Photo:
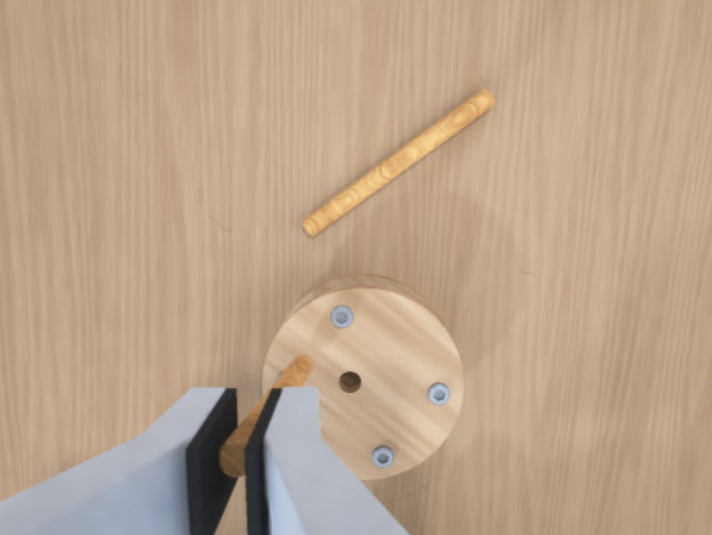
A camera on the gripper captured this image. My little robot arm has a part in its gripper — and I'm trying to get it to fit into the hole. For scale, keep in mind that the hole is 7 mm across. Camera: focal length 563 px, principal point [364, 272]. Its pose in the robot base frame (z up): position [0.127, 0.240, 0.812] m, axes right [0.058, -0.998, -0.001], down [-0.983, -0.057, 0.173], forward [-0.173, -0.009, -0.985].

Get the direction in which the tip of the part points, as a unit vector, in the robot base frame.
[-0.12, -0.05, -0.99]

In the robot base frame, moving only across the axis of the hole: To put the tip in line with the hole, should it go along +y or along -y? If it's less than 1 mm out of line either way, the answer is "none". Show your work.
Move right ≈ 15.0 mm, along [-0.14, -0.99, 0.00]
Move farther from the camera ≈ 4.5 mm, along [-0.99, 0.14, 0.00]
y: 15.0 × -0.99 + 4.5 × 0.14 = -14.2 mm
So: -y

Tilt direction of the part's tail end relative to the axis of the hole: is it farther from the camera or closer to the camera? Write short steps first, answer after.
Tip at [302, 365]
50 mm back along its center line: [265, 417]
If it were straight, that would be at [276, 445]
The difference has a component of 24.4 px closer to the camera
At about 4.46 px/mm, that's 24.4 / 4.46 = 5.5 mm
Its tail end leans asin(5.5 / 50) = 6° that way, so its tip points farther from the camera
So: Closer

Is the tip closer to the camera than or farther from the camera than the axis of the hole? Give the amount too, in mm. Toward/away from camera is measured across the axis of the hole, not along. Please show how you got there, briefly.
Tip at [302, 365], hole at [350, 382]
Gap along the axis ≈ 5.3 mm
Pushed straight in, it lands at [304, 359]
Its miss has a component of 14.0 px closer to the camera
Scale that way ≈ 3.11 px/mm
Offset = 14.0 / 3.11 = 4.5 mm
So: 4.5 mm closer

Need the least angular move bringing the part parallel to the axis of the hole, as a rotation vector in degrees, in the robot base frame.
[3, -7, 0]

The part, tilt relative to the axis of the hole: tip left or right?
Right

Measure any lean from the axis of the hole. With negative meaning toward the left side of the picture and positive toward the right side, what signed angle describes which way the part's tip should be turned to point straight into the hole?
-4°
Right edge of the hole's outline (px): [361, 384]
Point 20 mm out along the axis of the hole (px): [348, 408]
